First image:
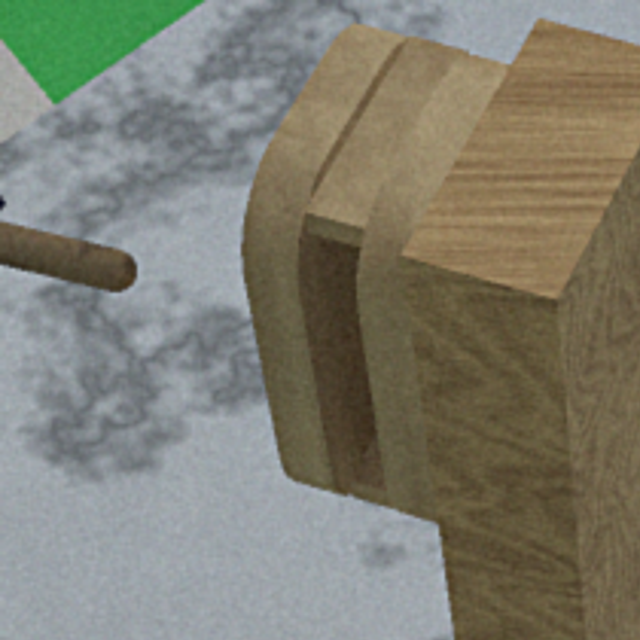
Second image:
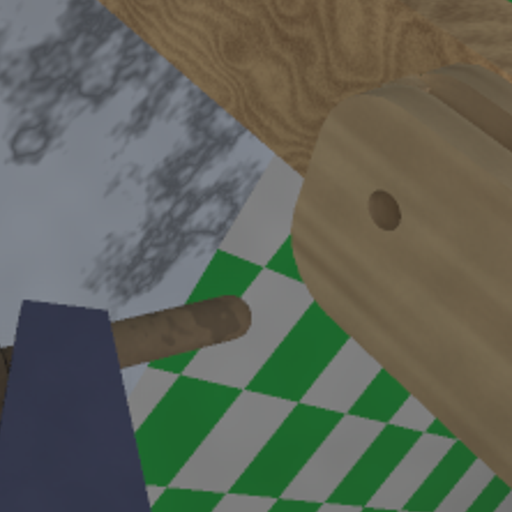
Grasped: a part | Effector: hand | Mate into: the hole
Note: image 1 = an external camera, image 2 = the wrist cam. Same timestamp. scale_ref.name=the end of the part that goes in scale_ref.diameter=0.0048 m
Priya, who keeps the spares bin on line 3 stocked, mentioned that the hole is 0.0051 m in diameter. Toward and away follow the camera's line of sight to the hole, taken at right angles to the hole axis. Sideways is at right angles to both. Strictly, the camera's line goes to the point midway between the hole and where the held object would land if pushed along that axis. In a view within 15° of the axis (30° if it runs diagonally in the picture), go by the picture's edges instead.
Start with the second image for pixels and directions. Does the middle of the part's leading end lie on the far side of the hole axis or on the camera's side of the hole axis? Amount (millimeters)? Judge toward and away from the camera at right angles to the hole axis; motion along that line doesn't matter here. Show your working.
The second image: leading end at [246, 313], hole at [384, 210]
The first image: leading end at [133, 275], hole at [352, 316]
Let g be the gap along the axis, d the offset away from the second image's camera, and s the offset downward in the second image
s ≈ 4.6 mm
In the second image it looks 18.4 mm out along the axis: 0.71 g + 0.7 d - 0.01 s = 18.4
In the first image it looks 2.2 mm across the axis (down is positive): 1.0 d - 0.06 s = 2.2
Solving: g = 23.5 mm, d = 2.5 mm
Final answer: Far side, 2.5 mm
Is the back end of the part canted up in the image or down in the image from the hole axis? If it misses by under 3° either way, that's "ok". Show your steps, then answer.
Leading end at [246, 313]
30 mm back along its center line: [6, 372]
If it were straight, that would be at [23, 411]
The difference has a component of 41.9 px up in the image
At about 10.57 px/mm, that's 41.9 / 10.57 = 4.0 mm
Its back end leans asin(4.0 / 30) = 8° that way, so its leading end points down in the image
Final answer: Up
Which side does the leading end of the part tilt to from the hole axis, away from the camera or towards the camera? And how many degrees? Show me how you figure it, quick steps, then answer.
If it were straight, the part would be seen about 52° from end-on
It's seen about 54° from end-on
Its back end leans 54 - 52 = 2° away from the camera, so its leading end points towards the camera
Final answer: Towards, 2°
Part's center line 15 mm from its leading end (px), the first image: [16, 246]
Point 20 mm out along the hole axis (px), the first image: [185, 268]
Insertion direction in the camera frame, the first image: [0.95, 0.28, -0.14]
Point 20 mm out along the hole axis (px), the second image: [265, 259]
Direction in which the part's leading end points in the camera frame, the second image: [0.86, -0.07, 0.51]
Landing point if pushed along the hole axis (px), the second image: [387, 251]
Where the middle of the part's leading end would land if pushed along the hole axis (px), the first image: [332, 331]
